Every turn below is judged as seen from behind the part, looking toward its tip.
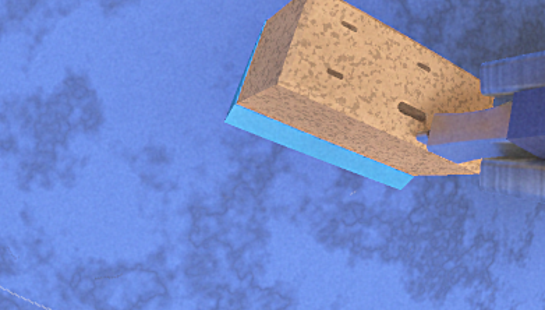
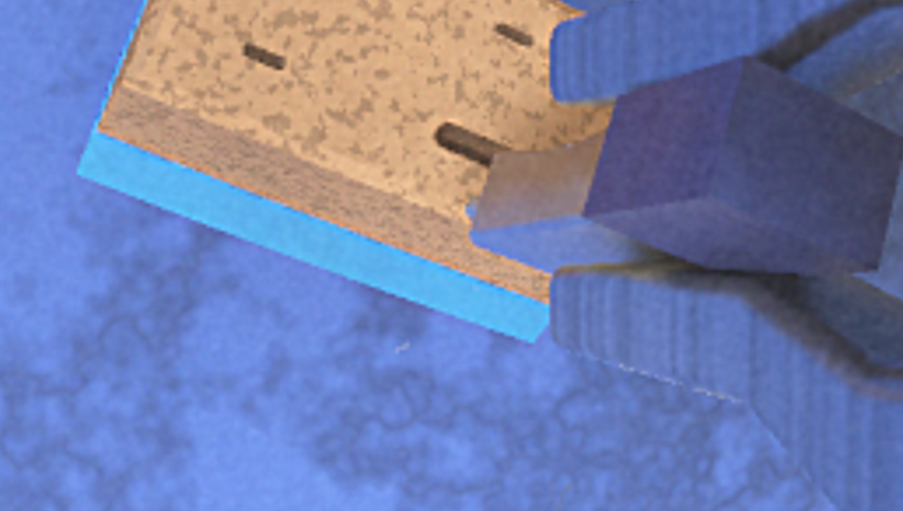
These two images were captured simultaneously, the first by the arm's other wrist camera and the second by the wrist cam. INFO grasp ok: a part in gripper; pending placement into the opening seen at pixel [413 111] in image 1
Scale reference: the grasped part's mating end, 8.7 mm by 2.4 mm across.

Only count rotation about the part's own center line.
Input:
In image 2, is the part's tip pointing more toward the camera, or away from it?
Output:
away
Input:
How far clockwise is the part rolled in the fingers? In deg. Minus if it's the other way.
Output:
+21
